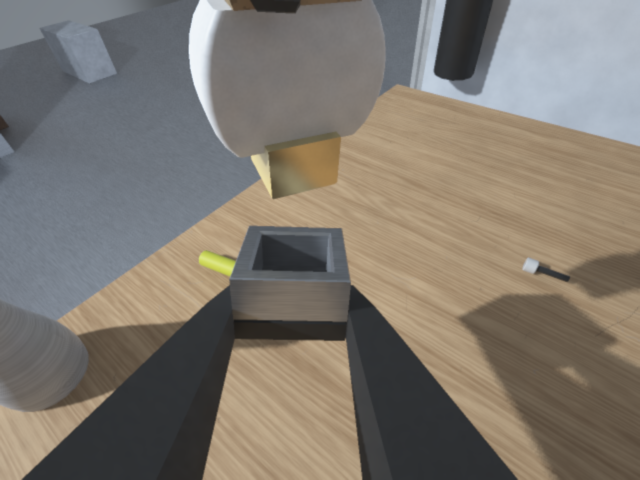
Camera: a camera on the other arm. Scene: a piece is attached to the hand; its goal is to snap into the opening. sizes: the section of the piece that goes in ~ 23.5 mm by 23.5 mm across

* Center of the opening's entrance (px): [293, 249]
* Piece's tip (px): [293, 172]
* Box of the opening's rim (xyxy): [251, 232, 331, 270]
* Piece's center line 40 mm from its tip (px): [290, 52]
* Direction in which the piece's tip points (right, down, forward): [-0.04, 0.68, 0.74]
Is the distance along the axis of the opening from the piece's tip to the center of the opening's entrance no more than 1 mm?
No
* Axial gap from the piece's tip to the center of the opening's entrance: 25.1 mm
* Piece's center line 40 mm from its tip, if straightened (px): [293, 44]
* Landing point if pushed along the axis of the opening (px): [292, 235]
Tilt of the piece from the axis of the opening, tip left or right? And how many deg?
Right, 1 degree
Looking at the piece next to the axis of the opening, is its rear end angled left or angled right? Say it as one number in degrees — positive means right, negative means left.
-1
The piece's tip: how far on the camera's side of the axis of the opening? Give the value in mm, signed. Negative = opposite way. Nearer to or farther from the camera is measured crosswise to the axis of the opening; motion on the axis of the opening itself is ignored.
-11.4
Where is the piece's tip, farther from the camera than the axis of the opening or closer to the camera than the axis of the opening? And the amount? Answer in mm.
Farther, 11.4 mm
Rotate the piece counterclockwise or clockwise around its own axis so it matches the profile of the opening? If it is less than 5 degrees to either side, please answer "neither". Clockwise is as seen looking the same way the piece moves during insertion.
Clockwise
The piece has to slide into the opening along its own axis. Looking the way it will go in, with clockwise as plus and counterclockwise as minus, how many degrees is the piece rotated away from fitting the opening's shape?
-23°
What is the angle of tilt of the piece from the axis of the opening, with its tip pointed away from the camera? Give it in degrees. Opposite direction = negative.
19
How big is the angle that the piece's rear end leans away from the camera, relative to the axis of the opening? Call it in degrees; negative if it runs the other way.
-19
